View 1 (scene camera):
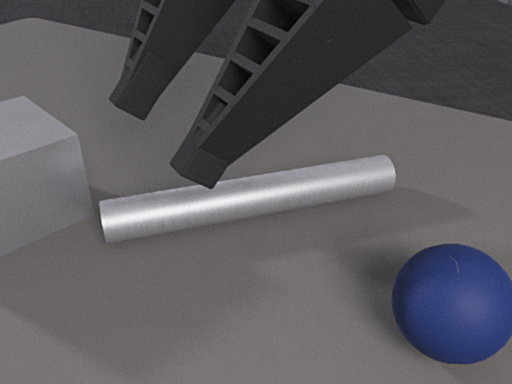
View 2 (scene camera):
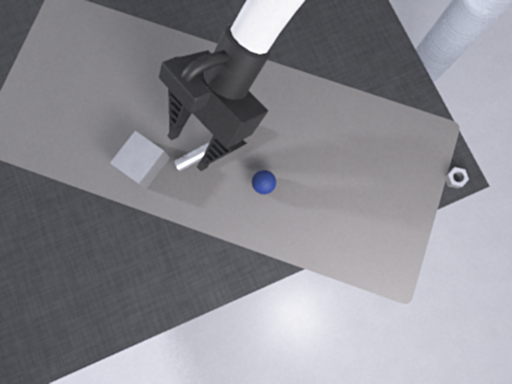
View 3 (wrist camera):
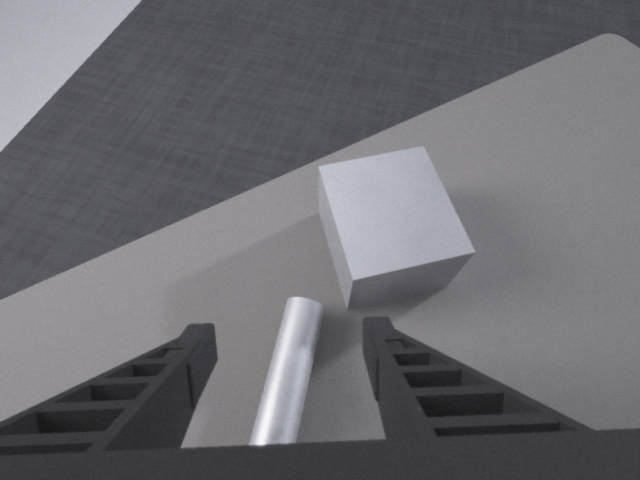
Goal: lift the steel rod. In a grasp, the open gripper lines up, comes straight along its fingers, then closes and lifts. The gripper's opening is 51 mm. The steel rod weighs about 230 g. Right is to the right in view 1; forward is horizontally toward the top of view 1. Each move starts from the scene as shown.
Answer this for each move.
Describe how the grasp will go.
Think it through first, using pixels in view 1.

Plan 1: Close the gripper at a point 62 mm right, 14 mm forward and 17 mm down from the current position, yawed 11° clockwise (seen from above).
Open fingertips: (289, 135) and (345, 194)
Their height above the table: 24 mm
Way in: clear.
Between the pads: nothing. They close 4 mm short of it.
Answer: The fingers miss it, and close on air.

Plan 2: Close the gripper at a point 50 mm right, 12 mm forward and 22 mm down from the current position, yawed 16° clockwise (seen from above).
Open fingertips: (266, 146) and (307, 209)
Their height above the table: 19 mm
Way in: clear.
The fingers overlap it by 3 mm from their tips.
They meet a corner or a slope.
That's too steep for friction to hold.
Answer: It slips out of the fingers as they lift.

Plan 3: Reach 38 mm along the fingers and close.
Open fingertips: (83, 191) and (126, 261)
Their height above the table: 12 mm
Way in: a finger hits the solid steel block at (80, 162).
Answer: A finger hits the solid steel block on the way in.
